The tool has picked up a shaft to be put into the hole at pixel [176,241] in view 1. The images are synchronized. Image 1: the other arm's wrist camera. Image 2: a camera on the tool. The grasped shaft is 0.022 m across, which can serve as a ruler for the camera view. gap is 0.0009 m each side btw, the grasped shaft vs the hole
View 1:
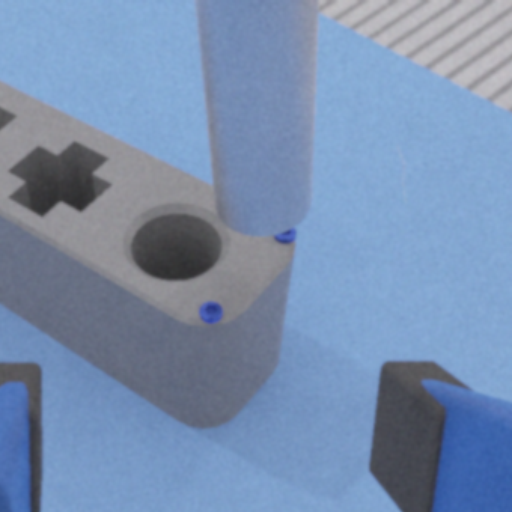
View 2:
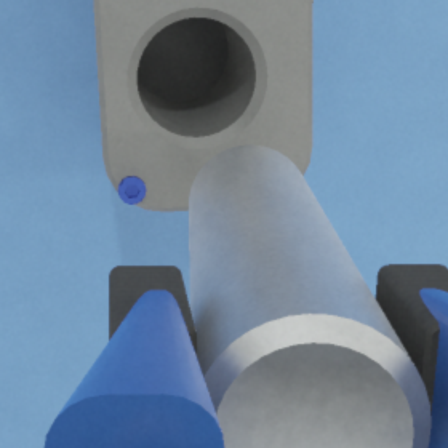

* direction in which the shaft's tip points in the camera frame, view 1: [0.19, 0.55, 0.82]
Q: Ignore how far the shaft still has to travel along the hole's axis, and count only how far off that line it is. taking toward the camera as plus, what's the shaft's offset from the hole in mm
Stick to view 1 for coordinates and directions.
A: +5.8 mm
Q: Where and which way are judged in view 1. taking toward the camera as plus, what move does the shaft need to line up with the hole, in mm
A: -5.8 mm
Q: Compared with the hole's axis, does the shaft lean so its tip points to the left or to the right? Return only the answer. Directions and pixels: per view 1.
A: right
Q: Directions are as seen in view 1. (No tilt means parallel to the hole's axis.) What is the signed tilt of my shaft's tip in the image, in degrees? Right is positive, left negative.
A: 5°
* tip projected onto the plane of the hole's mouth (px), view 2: [235, 178]
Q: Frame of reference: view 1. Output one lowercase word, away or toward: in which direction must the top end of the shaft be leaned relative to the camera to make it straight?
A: away
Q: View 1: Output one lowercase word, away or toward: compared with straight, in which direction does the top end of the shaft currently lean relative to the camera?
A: toward
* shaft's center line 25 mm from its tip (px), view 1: [260, 123]
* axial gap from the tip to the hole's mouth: 18.4 mm
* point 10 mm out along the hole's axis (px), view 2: [202, 87]
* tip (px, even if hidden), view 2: [248, 202]
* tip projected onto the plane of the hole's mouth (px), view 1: [258, 259]
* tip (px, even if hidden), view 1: [263, 206]
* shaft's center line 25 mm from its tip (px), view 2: [257, 234]
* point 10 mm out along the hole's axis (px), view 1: [175, 213]
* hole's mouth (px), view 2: [197, 79]
